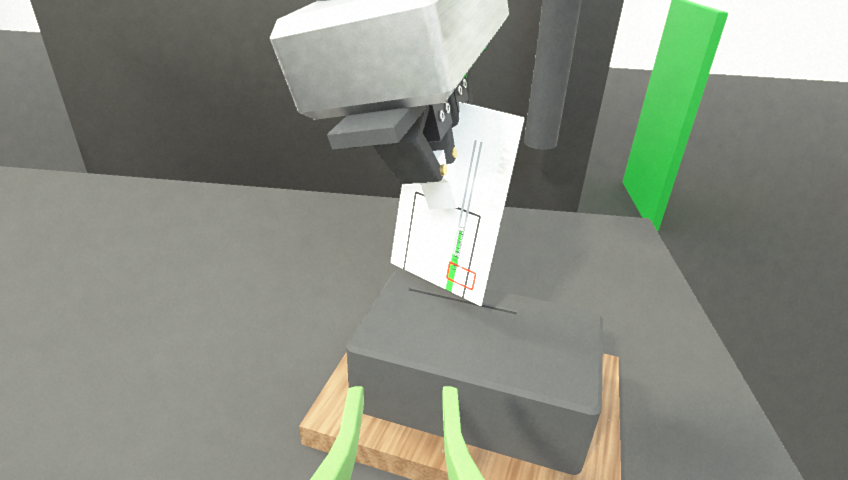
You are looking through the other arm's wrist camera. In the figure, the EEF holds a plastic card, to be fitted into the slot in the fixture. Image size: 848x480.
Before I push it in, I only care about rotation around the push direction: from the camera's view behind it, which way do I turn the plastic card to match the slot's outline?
Counterclockwise
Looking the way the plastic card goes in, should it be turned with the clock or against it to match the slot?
Against it
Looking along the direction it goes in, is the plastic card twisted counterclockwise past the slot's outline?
No.
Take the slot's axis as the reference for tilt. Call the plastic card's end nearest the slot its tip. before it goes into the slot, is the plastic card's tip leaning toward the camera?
yes
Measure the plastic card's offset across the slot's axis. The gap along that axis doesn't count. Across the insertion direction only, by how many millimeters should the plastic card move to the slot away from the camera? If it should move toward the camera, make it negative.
+3.4 mm
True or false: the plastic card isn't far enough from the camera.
True
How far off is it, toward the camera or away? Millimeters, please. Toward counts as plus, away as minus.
+3.4 mm
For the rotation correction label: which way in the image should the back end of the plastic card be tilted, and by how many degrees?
Left, 6°
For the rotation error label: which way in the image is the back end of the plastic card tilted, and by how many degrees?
Right, 6°
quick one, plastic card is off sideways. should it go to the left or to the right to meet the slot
to the right
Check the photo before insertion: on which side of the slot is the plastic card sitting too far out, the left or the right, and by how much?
The left, 14.5 mm
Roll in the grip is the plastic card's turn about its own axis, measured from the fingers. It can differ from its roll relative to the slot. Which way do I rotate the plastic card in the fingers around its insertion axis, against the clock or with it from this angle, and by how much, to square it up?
Against the clock, 21°
